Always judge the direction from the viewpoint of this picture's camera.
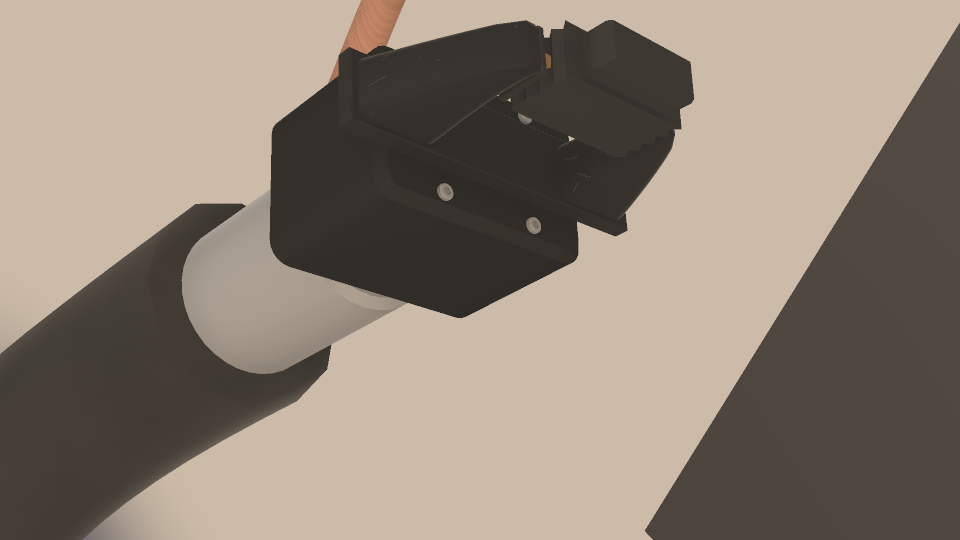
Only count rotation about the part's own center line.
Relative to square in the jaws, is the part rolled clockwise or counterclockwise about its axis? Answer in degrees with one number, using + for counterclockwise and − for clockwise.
0.0
